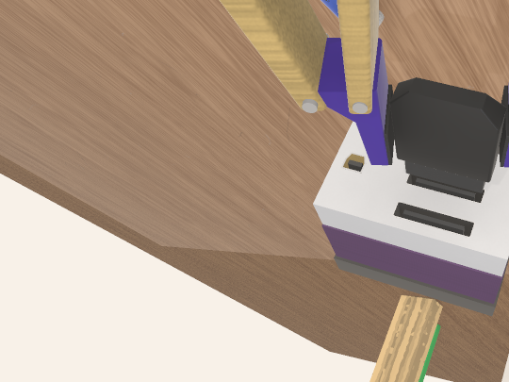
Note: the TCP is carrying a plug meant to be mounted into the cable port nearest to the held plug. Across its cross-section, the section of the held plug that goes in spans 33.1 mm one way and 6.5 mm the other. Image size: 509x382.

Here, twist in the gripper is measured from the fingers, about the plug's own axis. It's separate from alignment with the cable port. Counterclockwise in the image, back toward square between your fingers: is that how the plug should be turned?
Yes
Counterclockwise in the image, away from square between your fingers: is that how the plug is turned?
No
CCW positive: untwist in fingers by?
+16.0°
